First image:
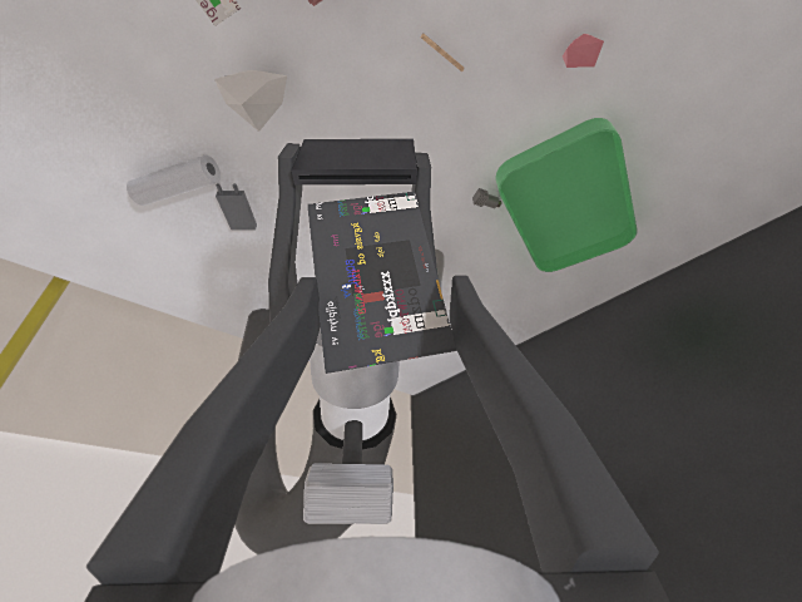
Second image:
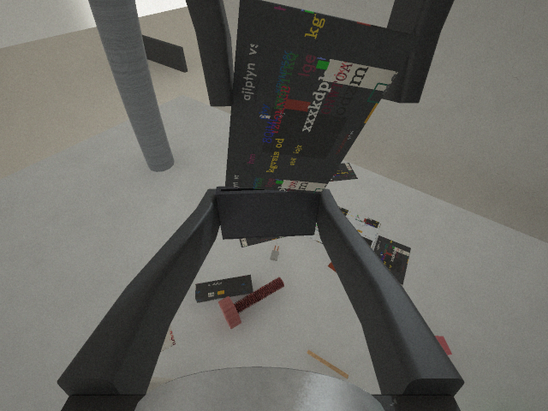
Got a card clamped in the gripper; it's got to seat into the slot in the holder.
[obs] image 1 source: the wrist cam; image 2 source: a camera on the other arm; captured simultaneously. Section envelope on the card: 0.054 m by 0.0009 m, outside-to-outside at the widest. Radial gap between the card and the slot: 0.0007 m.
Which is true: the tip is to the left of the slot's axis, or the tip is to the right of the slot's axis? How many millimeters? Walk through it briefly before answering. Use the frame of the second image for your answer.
Tip at (274, 189), slot at (268, 188)
Gap along the axis ≈ 5.1 mm
Pushed straight in, it lands at (274, 197)
Its miss has a component of 6.3 px to the right
Scale that way ≈ 1.74 px/mm
Offset = 6.3 / 1.74 = 3.6 mm
So: 3.6 mm right
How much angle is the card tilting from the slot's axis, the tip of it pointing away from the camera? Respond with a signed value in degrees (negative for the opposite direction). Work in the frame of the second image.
19
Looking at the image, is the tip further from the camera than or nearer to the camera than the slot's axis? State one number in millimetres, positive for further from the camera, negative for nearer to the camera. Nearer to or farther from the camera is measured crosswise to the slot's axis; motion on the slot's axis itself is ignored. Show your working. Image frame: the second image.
The second image: tip at (274, 189), slot at (268, 188)
The first image: tip at (361, 197), slot at (355, 177)
Let g be the gap along the axis, d the offset away from the second image's camera, and s the offset to the right in the second image
s ≈ 3.6 mm
In the second image it looks -0.7 mm out along the axis: 0.81 g + 0.58 d - 0.01 s = -0.7
In the first image it looks 9.3 mm out along the axis: 0.46 g - 0.88 d - 0.12 s = 9.3
Solving: g = 5.2 mm, d = -8.4 mm
So: -8.4
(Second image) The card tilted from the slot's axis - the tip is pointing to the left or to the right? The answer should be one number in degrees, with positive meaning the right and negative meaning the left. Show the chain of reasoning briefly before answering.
Tip at (274, 189)
50 mm back along its center line: (300, 118)
If it were straight, that would be at (275, 96)
The difference has a component of 23.0 px to the right
At about 2.42 px/mm, that's 23.0 / 2.42 = 9.5 mm
Its back end leans asin(9.5 / 50) = 11° that way, so its tip points to the left
So: -11
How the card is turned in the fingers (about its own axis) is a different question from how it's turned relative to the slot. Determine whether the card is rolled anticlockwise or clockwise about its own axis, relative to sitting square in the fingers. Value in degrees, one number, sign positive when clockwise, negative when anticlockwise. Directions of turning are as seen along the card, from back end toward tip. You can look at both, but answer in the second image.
2
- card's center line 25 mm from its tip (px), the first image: (369, 238)
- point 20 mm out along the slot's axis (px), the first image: (352, 197)
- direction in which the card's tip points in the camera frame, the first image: [-0.19, -0.88, 0.43]
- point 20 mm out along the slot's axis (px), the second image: (268, 158)
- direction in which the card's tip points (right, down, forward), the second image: [-0.20, 0.52, 0.83]
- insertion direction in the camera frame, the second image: [-0.01, 0.78, 0.63]
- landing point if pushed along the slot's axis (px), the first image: (362, 192)
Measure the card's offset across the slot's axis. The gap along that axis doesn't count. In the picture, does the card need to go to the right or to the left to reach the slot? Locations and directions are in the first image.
It needs to go to the left.
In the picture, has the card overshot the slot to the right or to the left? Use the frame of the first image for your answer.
It has overshot to the right.
